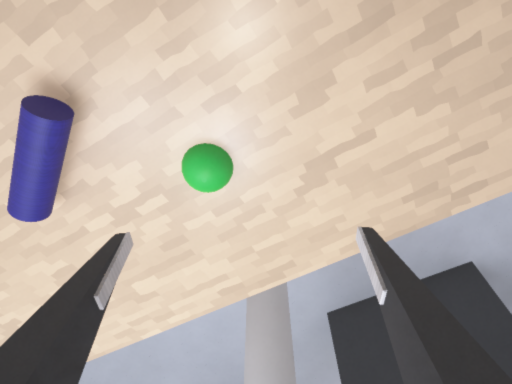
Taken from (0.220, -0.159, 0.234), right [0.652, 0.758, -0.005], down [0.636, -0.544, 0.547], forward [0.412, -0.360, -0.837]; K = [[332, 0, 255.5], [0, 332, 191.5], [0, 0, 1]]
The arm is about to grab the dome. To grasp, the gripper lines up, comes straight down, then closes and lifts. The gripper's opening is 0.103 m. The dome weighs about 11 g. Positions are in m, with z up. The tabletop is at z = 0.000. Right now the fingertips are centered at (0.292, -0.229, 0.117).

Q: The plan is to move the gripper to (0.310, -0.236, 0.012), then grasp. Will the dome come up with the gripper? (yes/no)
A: no

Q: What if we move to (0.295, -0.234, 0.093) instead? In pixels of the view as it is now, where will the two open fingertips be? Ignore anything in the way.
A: (146, 216) and (340, 211)

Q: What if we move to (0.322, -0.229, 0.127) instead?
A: (177, 288) and (396, 284)
